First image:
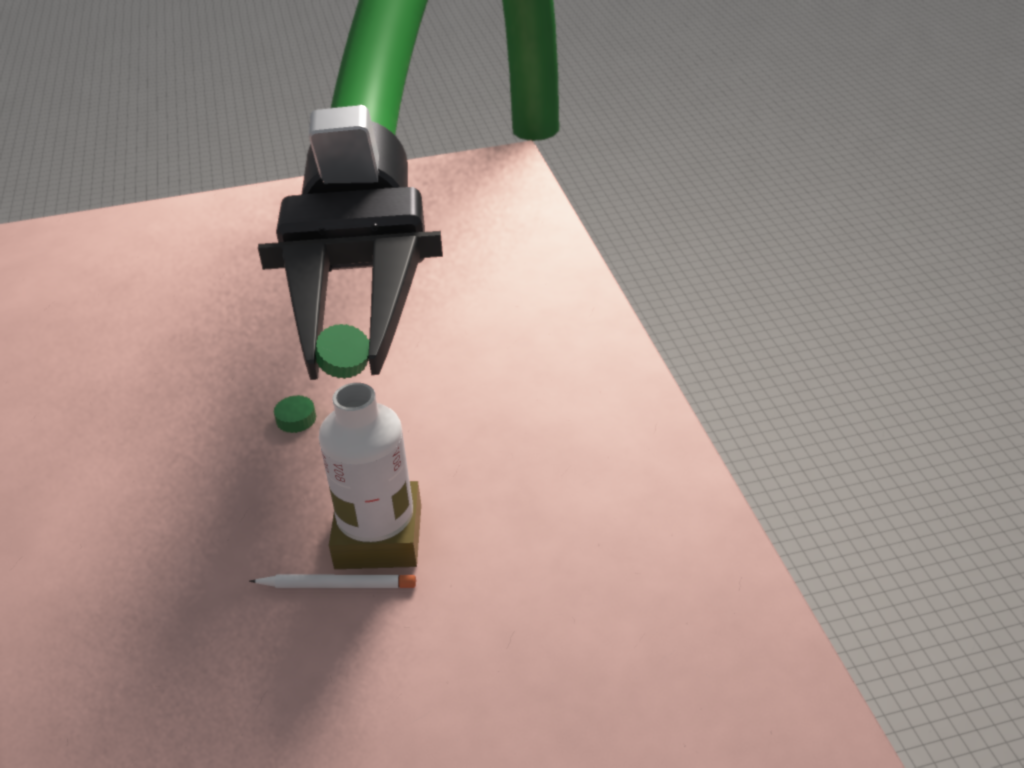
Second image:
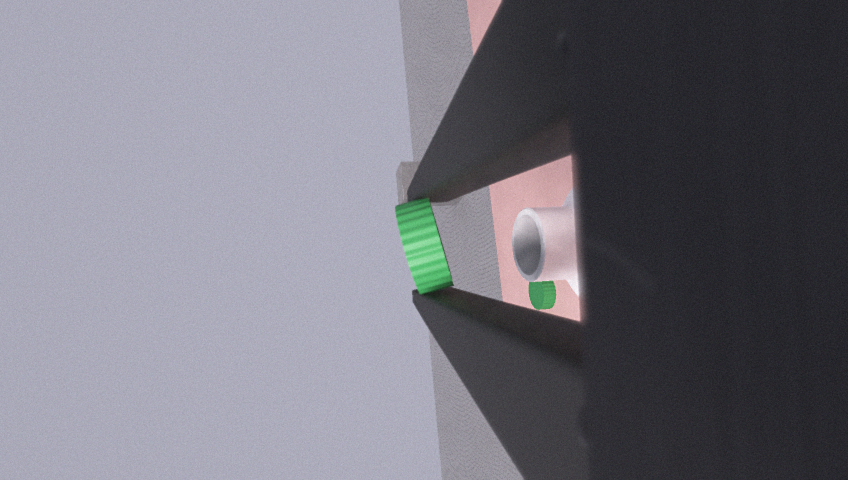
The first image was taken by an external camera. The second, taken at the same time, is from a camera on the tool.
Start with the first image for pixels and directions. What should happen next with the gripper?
Swing the grasped cap's rear end 11° left and 18° farther from the camera, pivoting on its leading end. Move the grasped cap 2.8 mm right. Then push it straight on.
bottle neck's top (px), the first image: (353, 395)
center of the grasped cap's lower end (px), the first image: (341, 356)
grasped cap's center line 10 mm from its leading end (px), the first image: (343, 346)
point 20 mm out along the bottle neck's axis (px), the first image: (349, 370)
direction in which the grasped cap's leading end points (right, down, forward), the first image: [-0.21, 0.55, 0.80]
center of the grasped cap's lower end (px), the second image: (441, 240)
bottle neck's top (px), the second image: (526, 244)
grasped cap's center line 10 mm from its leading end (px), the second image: (411, 249)
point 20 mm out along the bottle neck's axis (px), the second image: (471, 247)
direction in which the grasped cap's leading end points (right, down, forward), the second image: [0.96, -0.28, -0.05]
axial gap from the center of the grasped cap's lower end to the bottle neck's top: 30.3 mm
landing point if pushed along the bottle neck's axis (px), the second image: (526, 236)
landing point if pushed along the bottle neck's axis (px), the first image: (349, 396)
